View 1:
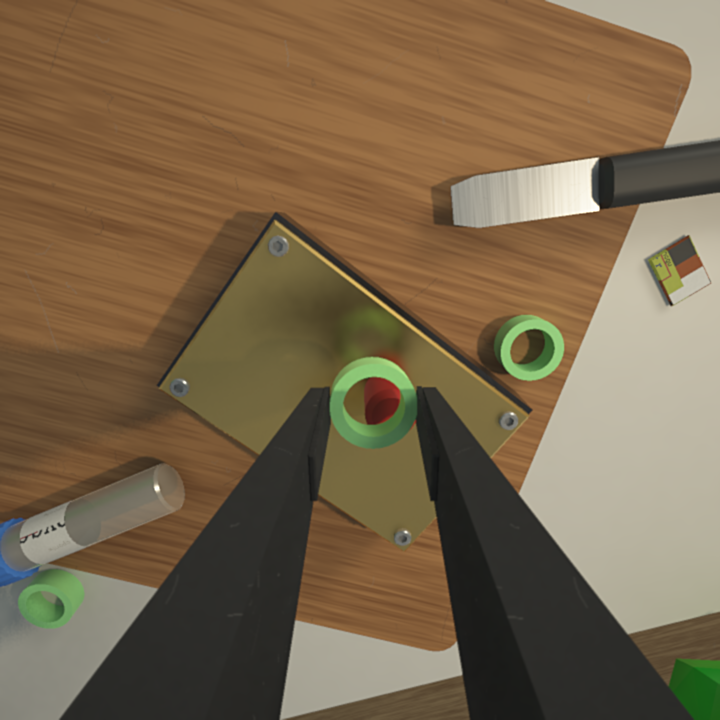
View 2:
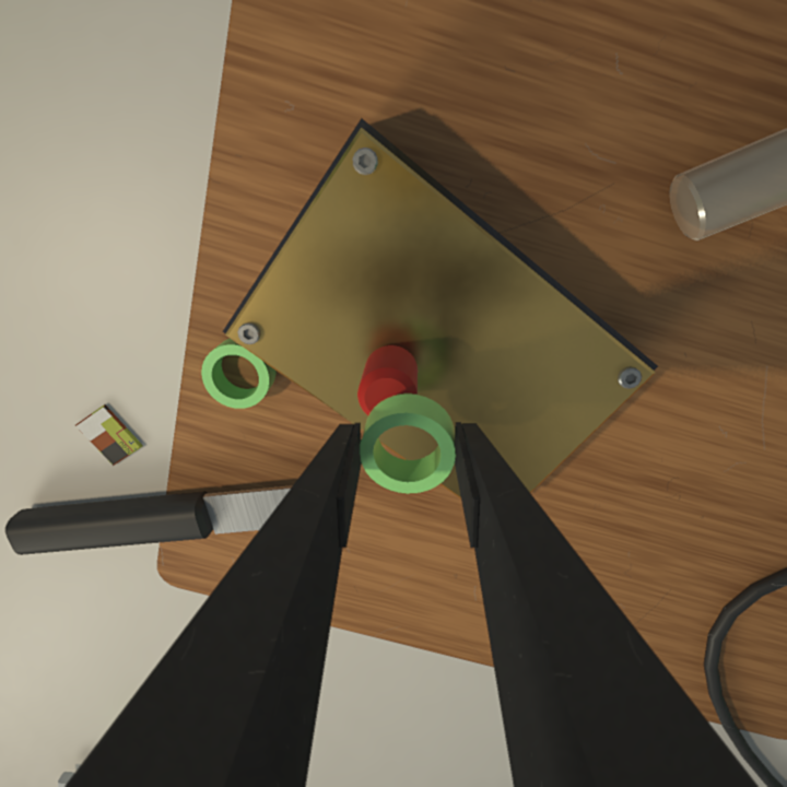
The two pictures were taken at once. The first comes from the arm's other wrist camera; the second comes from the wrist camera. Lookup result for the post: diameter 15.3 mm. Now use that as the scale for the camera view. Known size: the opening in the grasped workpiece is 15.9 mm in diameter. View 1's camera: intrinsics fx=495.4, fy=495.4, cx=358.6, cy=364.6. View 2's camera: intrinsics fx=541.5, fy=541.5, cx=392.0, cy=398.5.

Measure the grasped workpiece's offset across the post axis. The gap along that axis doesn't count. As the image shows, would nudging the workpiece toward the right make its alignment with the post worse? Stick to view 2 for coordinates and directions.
Yes
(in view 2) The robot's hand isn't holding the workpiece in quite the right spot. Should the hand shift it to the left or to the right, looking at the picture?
It should shift it to the left.
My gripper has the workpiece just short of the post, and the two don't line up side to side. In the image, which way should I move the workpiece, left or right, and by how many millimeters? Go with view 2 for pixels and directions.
Left, 6.5 mm
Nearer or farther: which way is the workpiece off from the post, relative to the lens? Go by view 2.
Farther
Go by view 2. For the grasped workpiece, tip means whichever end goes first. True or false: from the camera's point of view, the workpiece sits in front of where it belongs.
False
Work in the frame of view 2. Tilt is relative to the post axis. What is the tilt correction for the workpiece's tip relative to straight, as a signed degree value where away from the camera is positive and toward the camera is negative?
+5°
